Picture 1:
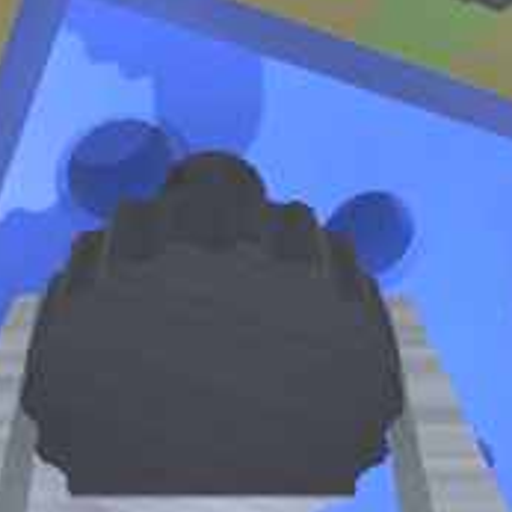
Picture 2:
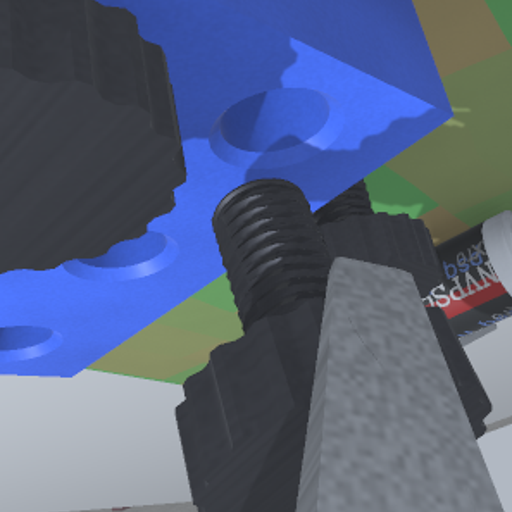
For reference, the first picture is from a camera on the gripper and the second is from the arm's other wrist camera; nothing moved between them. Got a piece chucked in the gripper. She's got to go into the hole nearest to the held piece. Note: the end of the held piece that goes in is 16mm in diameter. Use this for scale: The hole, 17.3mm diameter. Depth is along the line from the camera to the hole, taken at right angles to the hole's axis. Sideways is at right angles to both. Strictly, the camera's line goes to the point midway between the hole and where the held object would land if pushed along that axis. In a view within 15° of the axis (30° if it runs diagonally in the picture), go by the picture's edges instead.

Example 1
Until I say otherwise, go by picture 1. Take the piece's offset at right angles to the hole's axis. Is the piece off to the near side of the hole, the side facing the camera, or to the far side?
far
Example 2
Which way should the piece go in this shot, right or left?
It should go left.
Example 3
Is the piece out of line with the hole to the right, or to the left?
right
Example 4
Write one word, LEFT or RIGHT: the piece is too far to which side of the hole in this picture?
RIGHT
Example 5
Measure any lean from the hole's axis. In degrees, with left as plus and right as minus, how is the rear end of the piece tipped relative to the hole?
+14°
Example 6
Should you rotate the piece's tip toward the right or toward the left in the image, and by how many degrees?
Toward the left, 14°
